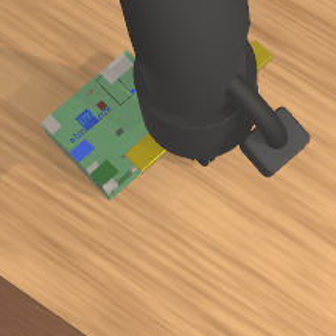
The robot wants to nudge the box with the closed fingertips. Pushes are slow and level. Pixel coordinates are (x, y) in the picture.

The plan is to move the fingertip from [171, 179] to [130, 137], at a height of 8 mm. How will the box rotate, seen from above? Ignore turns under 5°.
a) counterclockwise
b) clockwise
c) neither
c
